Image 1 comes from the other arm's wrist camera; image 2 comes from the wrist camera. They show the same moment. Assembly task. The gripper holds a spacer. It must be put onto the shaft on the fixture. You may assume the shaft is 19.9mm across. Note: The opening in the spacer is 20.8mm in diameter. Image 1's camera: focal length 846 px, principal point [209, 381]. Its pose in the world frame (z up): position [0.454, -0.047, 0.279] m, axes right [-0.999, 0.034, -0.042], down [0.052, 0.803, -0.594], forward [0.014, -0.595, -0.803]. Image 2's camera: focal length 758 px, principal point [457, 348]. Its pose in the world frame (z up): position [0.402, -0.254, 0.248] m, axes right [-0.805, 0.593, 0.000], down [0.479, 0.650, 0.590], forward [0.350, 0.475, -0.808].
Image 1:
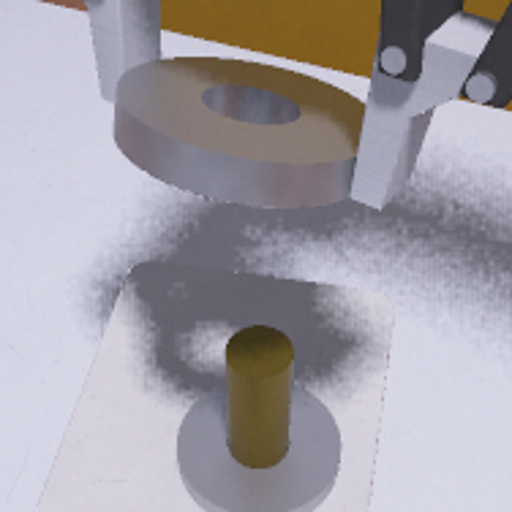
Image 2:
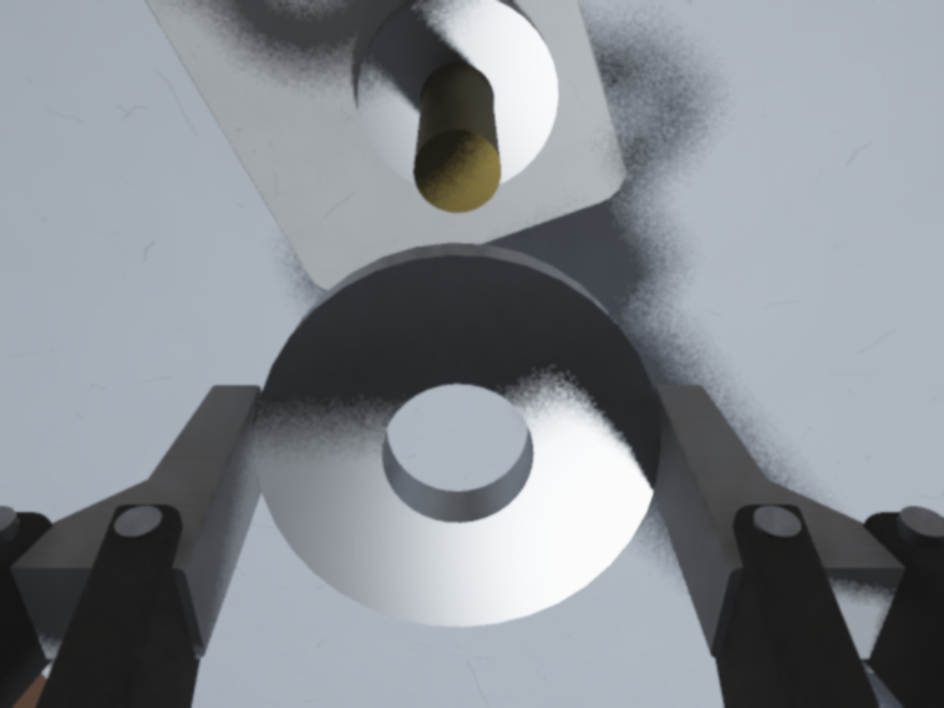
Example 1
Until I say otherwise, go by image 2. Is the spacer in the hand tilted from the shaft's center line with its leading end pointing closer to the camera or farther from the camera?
farther
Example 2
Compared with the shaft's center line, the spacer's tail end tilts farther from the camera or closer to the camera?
closer
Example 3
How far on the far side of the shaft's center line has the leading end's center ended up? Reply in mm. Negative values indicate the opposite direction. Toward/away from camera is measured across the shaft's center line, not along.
+7
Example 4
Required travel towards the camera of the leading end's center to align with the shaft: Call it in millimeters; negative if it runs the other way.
+7
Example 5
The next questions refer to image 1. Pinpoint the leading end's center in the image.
[243, 147]
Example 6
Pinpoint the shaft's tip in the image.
[259, 351]
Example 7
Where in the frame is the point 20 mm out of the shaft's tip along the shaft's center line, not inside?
[259, 305]
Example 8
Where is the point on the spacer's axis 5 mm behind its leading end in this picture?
[247, 124]
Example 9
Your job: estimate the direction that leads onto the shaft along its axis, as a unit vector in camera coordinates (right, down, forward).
[0.04, 0.59, 0.80]
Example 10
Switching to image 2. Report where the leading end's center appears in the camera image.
[457, 428]
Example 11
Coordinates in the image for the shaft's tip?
[457, 172]
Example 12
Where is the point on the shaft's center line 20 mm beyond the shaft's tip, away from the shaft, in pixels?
[457, 212]
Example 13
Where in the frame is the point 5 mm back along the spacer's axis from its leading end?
[457, 442]
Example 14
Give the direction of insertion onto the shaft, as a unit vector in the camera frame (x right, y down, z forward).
[0.00, -0.59, 0.81]
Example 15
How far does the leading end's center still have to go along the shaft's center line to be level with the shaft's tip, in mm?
77 mm
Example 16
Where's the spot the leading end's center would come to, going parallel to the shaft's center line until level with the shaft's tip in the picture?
[457, 201]
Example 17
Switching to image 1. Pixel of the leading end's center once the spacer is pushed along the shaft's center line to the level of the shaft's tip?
[246, 367]
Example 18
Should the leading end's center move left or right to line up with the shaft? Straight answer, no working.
right
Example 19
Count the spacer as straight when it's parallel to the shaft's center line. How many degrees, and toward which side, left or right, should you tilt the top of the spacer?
10 degrees, left
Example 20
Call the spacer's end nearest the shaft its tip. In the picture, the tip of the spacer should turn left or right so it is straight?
right
